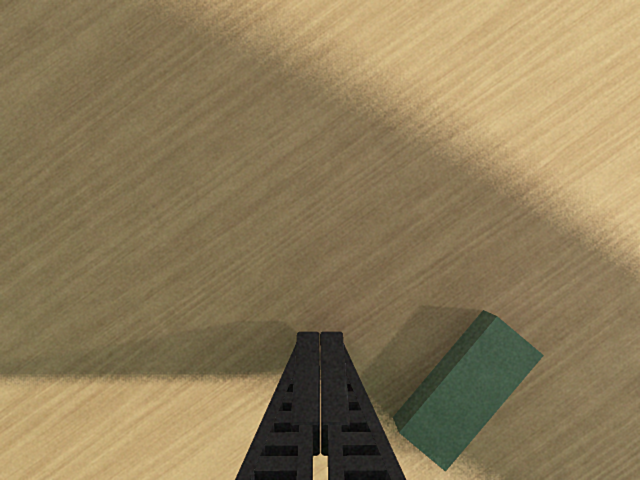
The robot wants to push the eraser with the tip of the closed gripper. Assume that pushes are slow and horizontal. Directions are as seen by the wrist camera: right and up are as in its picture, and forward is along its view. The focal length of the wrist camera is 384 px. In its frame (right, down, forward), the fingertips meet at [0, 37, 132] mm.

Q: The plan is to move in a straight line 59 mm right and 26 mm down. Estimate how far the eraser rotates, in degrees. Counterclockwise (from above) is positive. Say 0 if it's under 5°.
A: 68

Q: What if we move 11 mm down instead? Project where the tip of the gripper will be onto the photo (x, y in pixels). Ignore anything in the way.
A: [319, 378]

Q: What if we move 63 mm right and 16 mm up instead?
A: [503, 298]
